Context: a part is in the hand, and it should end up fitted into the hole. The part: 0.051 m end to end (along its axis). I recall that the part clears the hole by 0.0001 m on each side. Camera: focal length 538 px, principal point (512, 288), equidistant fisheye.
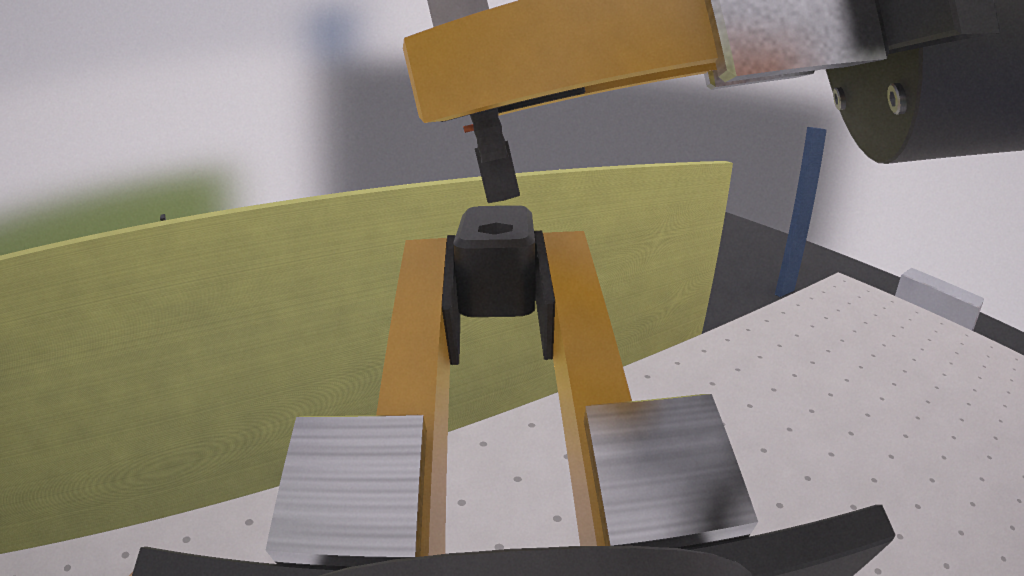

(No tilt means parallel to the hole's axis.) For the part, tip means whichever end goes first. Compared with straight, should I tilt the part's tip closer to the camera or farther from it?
Farther from the camera.
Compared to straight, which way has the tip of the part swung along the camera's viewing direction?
Toward the camera
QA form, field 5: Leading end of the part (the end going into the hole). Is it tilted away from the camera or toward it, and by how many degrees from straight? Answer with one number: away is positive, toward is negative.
-9°
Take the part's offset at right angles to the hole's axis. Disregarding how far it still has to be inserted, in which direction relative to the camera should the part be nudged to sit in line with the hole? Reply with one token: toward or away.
toward
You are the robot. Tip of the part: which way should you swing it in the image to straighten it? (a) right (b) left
b
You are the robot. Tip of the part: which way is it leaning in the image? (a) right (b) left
a
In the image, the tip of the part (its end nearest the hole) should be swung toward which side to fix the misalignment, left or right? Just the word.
left
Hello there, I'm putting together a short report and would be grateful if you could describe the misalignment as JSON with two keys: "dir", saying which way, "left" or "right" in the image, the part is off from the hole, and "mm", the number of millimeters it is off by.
{"dir": "right", "mm": 1.9}
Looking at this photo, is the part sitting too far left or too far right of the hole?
It's sitting too far right.
